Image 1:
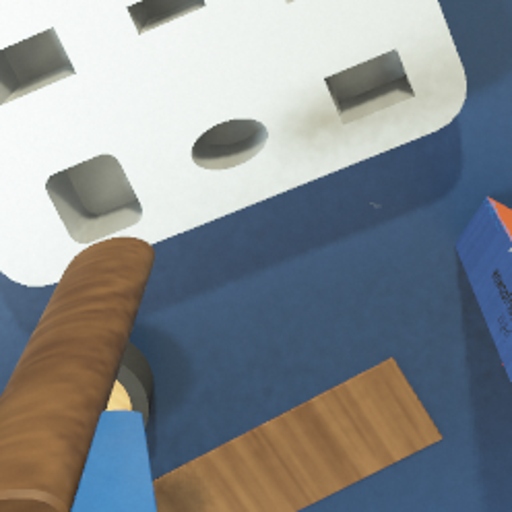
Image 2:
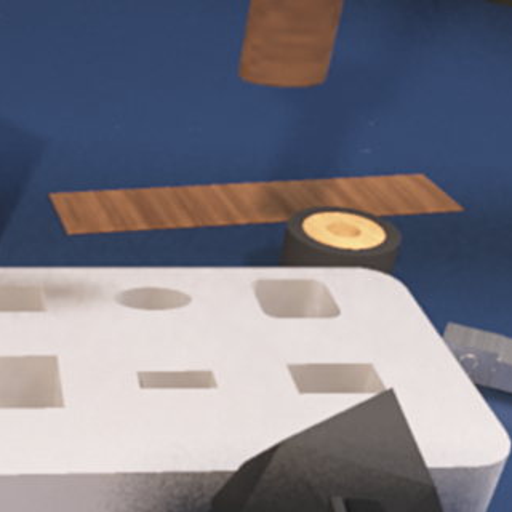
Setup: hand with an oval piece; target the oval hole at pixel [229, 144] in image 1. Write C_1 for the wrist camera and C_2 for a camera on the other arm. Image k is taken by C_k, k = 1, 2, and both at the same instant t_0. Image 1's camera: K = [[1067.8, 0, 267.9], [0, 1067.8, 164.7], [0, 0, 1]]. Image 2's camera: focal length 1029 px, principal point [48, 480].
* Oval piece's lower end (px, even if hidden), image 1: [109, 265]
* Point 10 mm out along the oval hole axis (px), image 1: [227, 157]
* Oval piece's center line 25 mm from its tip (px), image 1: [83, 329]
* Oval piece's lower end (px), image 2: [281, 79]
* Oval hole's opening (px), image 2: [152, 298]
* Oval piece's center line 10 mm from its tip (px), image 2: [291, 28]
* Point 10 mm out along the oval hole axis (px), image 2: [157, 260]
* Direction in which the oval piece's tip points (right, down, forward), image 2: [-0.06, 0.78, 0.63]
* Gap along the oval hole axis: 51 mm
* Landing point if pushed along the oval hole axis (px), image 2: [242, 299]
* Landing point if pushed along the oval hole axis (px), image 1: [143, 176]
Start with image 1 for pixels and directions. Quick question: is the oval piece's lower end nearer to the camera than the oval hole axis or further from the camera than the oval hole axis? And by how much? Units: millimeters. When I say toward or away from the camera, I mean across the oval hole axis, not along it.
13 mm further
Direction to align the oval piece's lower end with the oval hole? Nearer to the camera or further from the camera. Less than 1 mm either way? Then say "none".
Nearer
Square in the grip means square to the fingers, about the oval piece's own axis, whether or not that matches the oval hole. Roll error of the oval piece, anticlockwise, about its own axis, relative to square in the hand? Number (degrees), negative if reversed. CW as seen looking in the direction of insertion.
+24
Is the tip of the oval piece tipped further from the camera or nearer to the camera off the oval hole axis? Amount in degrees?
1° nearer
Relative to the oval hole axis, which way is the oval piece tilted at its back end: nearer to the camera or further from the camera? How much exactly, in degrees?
1° further
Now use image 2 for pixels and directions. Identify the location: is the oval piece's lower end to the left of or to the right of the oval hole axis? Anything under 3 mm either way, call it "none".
Right
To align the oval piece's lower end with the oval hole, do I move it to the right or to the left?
Left
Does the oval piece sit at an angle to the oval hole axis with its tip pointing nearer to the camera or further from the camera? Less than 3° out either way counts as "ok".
ok
